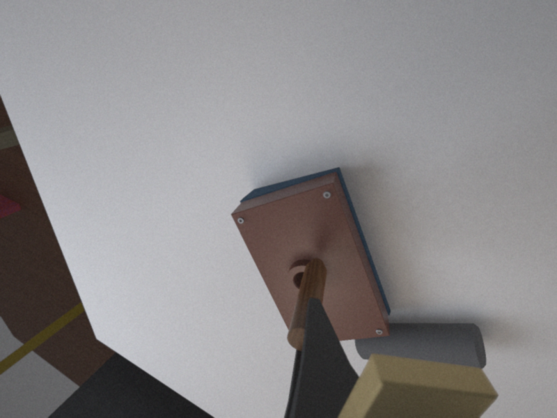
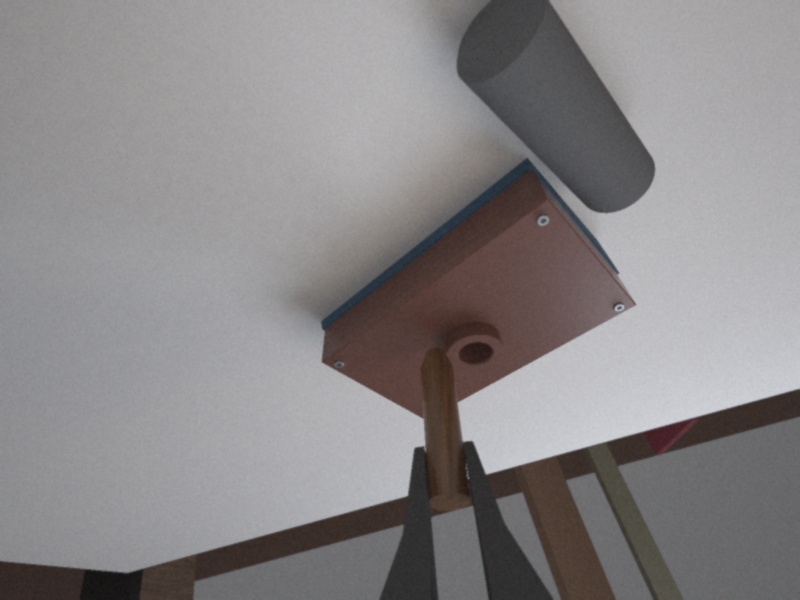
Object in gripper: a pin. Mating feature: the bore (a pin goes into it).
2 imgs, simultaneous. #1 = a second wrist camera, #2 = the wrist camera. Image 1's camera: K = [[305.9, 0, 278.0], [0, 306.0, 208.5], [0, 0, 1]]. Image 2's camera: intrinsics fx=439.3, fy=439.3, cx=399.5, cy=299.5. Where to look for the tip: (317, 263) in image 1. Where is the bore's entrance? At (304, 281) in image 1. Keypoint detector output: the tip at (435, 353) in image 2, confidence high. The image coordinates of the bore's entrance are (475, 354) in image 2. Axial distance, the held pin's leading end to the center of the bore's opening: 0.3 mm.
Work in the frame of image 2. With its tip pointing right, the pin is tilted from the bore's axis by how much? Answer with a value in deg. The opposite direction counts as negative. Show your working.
Tip at (435, 353)
50 mm back along its center line: (446, 472)
If it were straight, that would be at (451, 473)
The difference has a component of 4.2 px left
At about 3.1 px/mm, that's 4.2 / 3.1 = 1.4 mm
Its rear end leans asin(1.4 / 50) = 2° that way, so its tip points right
Final answer: 2
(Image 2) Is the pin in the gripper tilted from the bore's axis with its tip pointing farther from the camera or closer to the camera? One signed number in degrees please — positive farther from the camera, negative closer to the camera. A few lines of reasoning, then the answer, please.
Tip at (435, 353)
50 mm back along its center line: (446, 472)
If it were straight, that would be at (451, 473)
The difference has a component of 1.2 px closer to the camera
At about 1.44 px/mm, that's 1.2 / 1.44 = 0.8 mm
Its rear end leans asin(0.8 / 50) = 1° that way, so its tip points farther from the camera
Final answer: 1
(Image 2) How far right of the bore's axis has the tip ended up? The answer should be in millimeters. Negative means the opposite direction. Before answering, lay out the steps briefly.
Tip at (435, 353), bore at (475, 354)
Gap along the axis ≈ 0.3 mm
Pushed straight in, it lands at (435, 353)
Its miss has a component of 39.3 px left
Scale that way ≈ 2.46 px/mm
Offset = 39.3 / 2.46 = 16.0 mm
Final answer: -16.0
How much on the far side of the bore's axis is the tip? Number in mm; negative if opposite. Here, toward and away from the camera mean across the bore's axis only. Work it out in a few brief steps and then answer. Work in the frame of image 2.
Image 2: tip at (435, 353), bore at (475, 354)
Image 1: tip at (317, 263), bore at (304, 281)
Let g be the gap along the axis, d the offset away from image 2's camera, and s the offset to the right in image 2
s ≈ -16.0 mm
In image 2 it looks -3.3 mm out along the axis: 0.78 g + 0.63 d + 0.03 s = -3.3
In image 1 it looks 4.4 mm across the axis (right is positive): -1.0 d + 0.02 s = 4.4
Solving: g = 0.2 mm, d = -4.7 mm
Final answer: -4.7
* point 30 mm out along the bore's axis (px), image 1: (295, 315)
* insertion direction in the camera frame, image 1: [0.25, -0.41, 0.88]
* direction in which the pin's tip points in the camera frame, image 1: [0.23, -0.39, 0.89]
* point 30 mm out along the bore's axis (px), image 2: (489, 418)
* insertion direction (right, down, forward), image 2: [-0.04, -0.68, 0.73]
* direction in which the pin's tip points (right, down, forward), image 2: [-0.02, -0.67, 0.74]
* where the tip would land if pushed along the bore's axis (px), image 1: (317, 263)
